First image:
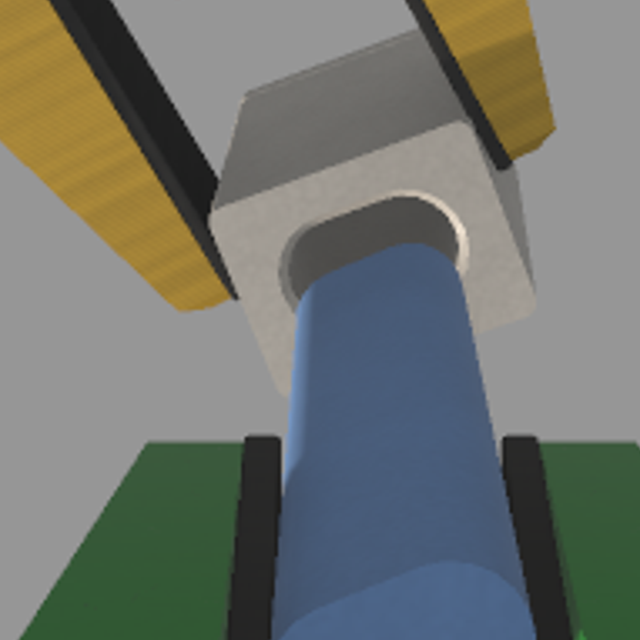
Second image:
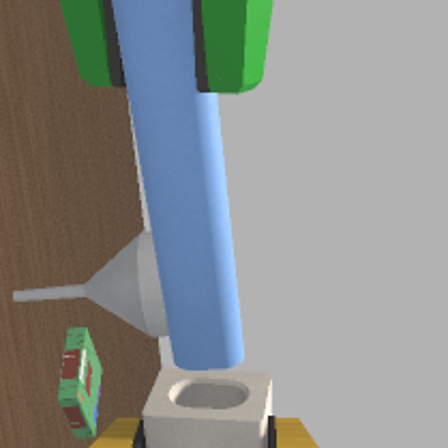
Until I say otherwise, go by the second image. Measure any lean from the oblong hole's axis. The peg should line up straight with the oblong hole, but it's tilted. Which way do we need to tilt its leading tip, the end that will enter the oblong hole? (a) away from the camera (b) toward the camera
b
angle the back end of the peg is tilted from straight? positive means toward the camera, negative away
+4°
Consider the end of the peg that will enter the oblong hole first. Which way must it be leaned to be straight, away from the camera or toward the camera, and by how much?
Toward the camera, 4°
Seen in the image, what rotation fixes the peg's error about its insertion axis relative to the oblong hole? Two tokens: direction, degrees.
clockwise 2
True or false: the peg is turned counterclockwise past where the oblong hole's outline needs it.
True
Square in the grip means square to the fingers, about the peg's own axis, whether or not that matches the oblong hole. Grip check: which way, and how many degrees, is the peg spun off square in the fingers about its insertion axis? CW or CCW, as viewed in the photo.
CCW 23°
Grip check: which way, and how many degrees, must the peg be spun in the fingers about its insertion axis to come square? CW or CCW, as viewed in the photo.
CW 23°
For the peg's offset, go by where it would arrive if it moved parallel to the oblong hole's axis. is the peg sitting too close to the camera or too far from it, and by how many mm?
too far from the camera, 2 mm
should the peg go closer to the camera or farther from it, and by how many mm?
closer to the camera, 2 mm
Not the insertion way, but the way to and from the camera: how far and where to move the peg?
2 mm closer to the camera
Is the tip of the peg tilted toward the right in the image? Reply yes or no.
yes
